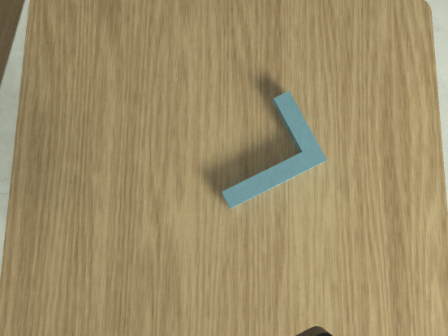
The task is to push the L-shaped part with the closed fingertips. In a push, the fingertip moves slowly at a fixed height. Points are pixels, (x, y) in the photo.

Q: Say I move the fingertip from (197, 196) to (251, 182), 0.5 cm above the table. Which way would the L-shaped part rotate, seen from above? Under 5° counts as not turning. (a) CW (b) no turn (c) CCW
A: c
